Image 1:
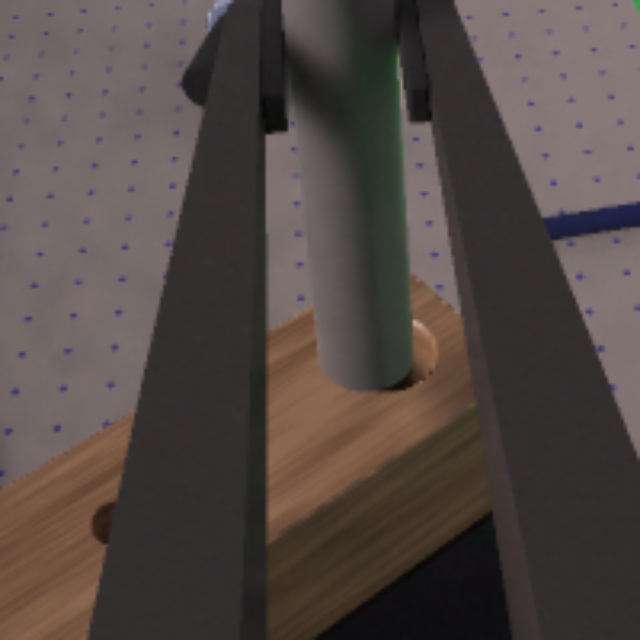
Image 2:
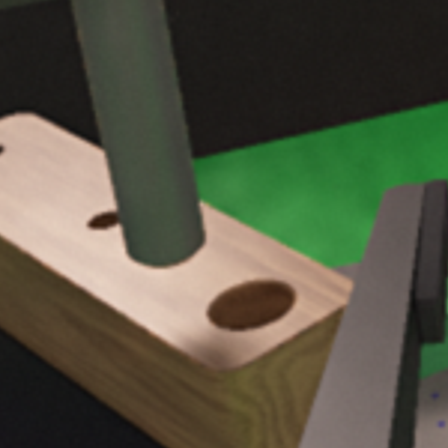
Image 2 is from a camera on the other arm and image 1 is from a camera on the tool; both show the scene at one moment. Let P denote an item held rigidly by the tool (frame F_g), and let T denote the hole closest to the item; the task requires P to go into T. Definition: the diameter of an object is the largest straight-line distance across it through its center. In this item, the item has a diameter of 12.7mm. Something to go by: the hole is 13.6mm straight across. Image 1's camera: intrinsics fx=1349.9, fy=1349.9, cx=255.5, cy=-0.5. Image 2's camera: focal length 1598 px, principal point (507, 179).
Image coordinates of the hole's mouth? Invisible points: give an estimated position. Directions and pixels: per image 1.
(387, 352)

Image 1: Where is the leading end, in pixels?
(366, 363)

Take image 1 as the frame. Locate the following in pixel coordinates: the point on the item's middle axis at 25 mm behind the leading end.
(355, 218)

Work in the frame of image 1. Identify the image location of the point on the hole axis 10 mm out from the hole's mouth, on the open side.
(383, 303)

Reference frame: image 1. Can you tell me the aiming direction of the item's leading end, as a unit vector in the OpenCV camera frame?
[0.10, 0.86, 0.51]

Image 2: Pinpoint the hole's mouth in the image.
(251, 304)

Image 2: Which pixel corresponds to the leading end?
(167, 252)

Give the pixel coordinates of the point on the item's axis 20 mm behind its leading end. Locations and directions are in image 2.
(145, 140)

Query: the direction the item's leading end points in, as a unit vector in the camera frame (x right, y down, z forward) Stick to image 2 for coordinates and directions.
[0.07, 0.87, 0.49]

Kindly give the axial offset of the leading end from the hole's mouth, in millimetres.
10.7 mm

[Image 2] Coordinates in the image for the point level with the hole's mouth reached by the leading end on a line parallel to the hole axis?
(182, 307)

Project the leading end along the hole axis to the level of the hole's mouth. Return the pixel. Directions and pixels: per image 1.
(371, 416)

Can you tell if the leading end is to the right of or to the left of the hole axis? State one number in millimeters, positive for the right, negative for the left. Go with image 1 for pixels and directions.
-2.9

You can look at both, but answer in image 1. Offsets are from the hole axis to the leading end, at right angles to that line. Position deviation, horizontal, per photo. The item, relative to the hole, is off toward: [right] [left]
Left

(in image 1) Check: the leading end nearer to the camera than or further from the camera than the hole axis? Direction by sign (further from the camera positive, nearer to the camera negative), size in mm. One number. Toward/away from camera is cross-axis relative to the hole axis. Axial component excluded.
-11.2

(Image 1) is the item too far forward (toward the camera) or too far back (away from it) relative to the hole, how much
too far forward, 11.2 mm

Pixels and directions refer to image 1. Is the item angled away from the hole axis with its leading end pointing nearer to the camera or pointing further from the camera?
Nearer

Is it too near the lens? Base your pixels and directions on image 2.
No
